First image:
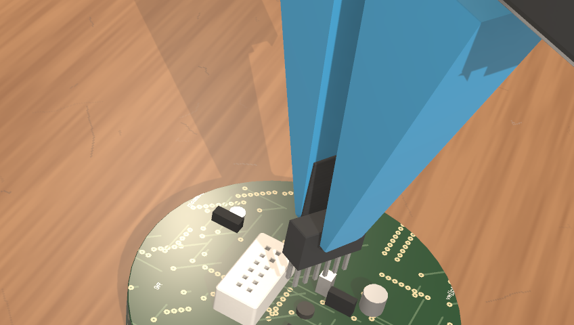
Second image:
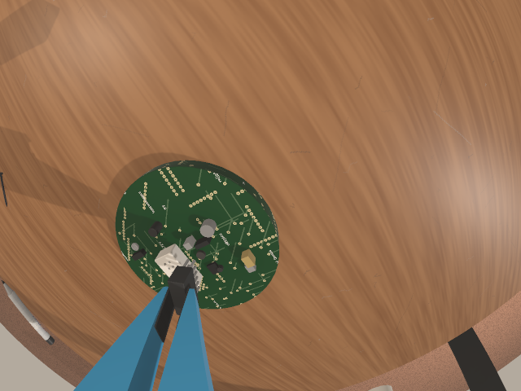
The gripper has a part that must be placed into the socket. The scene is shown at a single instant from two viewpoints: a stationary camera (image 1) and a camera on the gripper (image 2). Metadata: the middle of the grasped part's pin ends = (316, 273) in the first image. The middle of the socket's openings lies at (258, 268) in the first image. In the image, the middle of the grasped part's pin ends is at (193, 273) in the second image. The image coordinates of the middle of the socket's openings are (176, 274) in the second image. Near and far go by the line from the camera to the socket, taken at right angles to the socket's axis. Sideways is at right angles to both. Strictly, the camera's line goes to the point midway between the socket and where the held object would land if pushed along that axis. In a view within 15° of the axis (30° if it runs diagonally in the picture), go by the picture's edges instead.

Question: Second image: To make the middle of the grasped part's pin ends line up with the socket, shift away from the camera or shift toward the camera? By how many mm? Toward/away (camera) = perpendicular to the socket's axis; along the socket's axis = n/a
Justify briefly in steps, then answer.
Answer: The second image: leading end at (193, 273), socket at (176, 274)
The first image: leading end at (316, 273), socket at (258, 268)
Let g be the gap along the axis, d the offset away from the second image's camera, and s the offset to the right in the second image
s ≈ 8.5 mm
In the second image it looks -4.2 mm out along the axis: 0.73 g + 0.68 d - 0.03 s = -4.2
In the first image it looks 16.4 mm across the axis (right is positive): -0.98 d + 0.22 s = 16.4
Solving: g = 8.4 mm, d = -14.8 mm
Answer: away, 14.8 mm
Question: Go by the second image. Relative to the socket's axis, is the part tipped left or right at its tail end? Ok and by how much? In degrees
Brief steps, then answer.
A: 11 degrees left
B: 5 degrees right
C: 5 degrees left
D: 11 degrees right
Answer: Leading end at (193, 273)
20 mm back along its center line: (180, 299)
If it were straight, that would be at (183, 301)
The difference has a component of 3.4 px left
At about 2.16 px/mm, that's 3.4 / 2.16 = 1.6 mm
Its tail end leans asin(1.6 / 20) = 5° that way, so its leading end points right
Answer: C
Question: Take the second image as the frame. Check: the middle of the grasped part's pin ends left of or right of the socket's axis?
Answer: right
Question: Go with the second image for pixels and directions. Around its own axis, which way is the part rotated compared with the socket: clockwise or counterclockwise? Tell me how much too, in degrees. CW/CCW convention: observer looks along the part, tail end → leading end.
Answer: clockwise, 30 degrees
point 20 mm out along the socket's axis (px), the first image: (268, 221)
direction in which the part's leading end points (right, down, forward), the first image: [-0.17, 0.78, 0.60]
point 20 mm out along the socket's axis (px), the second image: (165, 298)
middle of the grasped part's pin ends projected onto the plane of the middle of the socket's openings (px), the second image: (197, 263)
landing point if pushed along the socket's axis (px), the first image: (311, 292)
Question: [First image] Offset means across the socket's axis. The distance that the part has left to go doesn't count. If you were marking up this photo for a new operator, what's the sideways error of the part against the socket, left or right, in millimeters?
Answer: Right, 16.6 mm
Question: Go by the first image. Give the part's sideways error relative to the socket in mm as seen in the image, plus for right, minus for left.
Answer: +16.6 mm
